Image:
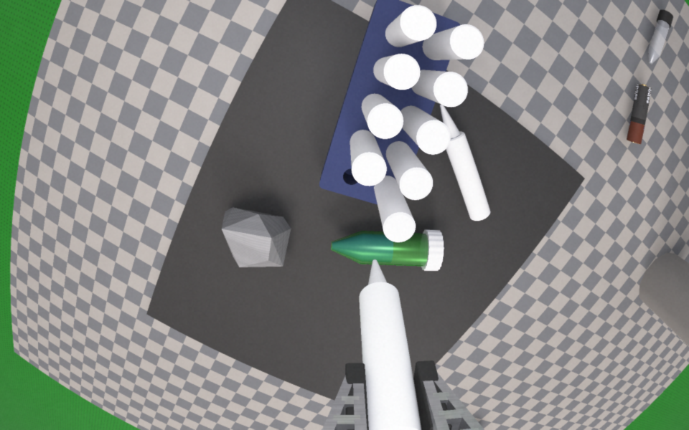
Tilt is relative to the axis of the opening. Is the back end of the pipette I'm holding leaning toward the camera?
No.
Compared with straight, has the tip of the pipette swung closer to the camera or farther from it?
closer
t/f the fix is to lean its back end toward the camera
true
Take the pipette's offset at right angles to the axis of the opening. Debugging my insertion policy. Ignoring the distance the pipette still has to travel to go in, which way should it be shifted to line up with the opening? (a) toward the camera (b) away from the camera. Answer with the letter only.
a
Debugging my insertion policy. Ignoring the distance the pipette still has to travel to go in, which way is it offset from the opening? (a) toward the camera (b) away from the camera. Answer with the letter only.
b
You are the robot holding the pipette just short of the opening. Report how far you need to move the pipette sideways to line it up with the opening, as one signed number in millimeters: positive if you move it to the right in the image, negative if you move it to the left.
-7.7 mm
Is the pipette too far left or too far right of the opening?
right
